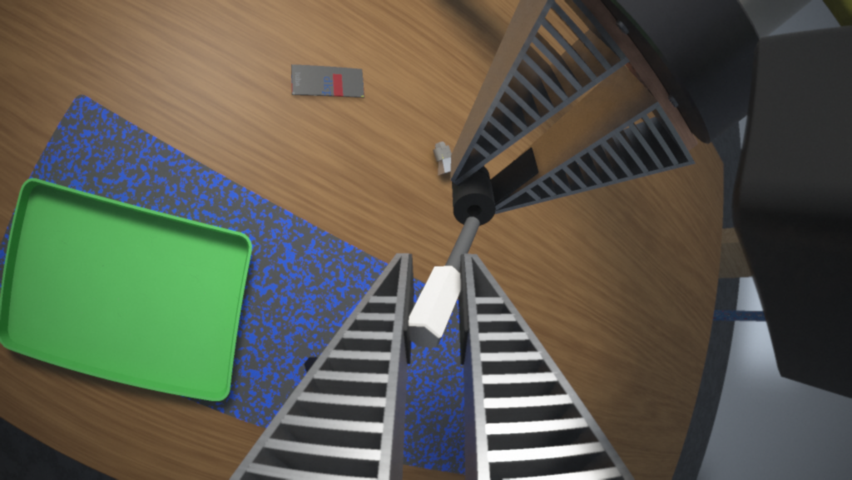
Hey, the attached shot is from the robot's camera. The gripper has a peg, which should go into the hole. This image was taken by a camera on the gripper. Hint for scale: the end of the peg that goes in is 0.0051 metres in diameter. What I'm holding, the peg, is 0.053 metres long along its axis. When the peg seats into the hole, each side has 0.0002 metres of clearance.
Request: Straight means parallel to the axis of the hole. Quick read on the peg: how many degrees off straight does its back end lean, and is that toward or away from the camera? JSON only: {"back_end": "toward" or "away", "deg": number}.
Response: {"back_end": "toward", "deg": 7}

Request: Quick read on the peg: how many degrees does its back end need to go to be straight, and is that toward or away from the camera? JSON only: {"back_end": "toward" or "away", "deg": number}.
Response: {"back_end": "away", "deg": 7}

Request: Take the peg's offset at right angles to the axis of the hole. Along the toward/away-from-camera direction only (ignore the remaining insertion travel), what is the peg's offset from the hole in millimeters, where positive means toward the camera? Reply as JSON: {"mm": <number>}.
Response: {"mm": 3}

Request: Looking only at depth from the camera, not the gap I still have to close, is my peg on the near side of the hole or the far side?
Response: It's on the near side.

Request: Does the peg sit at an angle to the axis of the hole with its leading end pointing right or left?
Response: Right
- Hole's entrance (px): [474, 210]
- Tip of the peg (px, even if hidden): [473, 222]
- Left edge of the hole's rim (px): [467, 211]
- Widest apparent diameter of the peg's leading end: 11 px
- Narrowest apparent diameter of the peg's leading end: 9 px
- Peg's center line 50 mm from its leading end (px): [425, 328]
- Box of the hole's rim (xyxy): [467, 204, 481, 216]
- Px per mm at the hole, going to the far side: 2.0
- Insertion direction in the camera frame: [0.02, -0.68, 0.73]
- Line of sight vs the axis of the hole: 39 deg
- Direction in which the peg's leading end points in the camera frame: [0.34, -0.60, 0.73]
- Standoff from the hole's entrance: 11 mm
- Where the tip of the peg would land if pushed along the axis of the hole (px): [471, 203]
